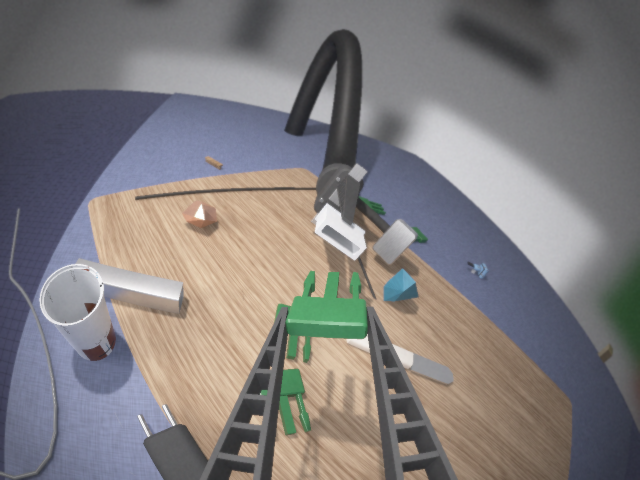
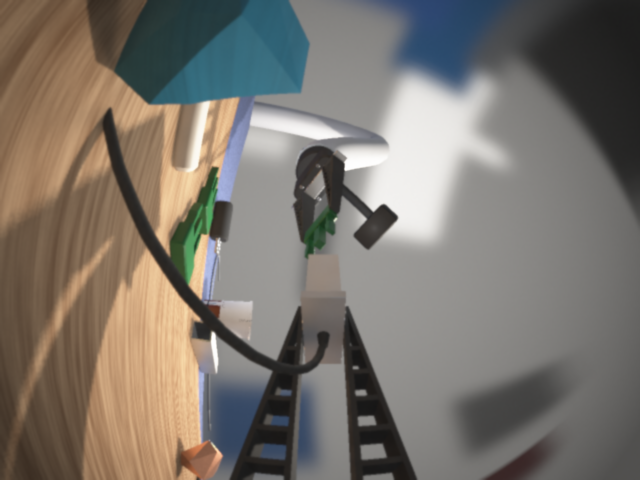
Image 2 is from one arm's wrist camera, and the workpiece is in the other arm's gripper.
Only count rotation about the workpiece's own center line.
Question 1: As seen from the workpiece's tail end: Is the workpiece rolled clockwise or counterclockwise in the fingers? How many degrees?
0°
